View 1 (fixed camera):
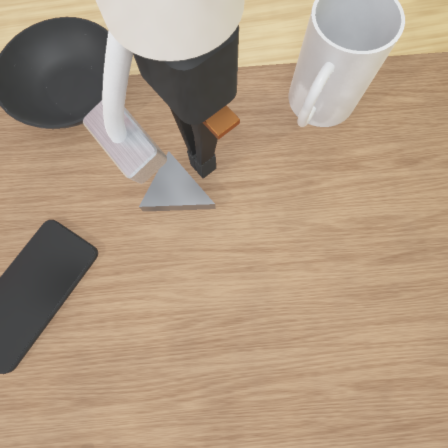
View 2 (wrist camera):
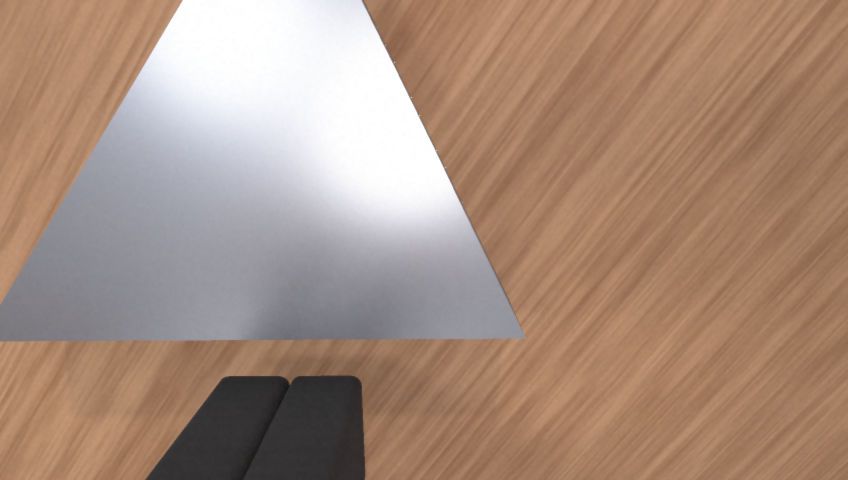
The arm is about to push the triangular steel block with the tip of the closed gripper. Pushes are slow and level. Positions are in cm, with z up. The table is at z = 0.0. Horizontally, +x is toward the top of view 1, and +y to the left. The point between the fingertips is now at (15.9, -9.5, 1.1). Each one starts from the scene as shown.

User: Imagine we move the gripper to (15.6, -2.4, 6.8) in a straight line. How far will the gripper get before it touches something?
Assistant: All the way

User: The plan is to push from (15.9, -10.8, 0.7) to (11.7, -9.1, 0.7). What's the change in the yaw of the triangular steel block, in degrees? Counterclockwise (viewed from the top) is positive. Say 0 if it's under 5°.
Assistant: -31

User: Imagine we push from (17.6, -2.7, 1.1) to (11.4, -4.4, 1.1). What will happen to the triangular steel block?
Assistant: It slides, and turns counterclockwise by about 25° (seen from above).

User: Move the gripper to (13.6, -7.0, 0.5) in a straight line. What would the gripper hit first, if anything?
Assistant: The triangular steel block

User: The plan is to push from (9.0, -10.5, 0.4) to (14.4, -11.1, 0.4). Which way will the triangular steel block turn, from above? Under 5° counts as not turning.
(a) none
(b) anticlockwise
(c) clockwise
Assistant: b

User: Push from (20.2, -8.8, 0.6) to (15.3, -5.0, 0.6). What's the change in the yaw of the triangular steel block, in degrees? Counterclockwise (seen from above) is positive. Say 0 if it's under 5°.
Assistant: 34

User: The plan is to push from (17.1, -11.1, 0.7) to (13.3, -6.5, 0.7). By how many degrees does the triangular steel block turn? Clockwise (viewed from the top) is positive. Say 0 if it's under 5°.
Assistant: 0

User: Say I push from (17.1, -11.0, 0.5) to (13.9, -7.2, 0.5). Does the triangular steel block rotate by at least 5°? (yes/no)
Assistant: no

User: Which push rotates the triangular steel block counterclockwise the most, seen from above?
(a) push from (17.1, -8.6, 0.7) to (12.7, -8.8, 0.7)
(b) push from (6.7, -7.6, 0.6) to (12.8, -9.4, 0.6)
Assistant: (b)

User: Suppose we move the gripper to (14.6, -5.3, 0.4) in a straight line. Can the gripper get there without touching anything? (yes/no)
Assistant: no

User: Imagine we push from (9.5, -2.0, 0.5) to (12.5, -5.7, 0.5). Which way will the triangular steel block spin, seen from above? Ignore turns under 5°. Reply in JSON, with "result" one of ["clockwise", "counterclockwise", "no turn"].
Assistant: {"result": "clockwise"}

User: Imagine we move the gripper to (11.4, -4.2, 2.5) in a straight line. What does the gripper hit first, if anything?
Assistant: The triangular steel block

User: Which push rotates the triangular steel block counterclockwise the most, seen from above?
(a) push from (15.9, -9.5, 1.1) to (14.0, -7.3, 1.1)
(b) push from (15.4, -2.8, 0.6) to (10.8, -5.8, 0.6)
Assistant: (b)
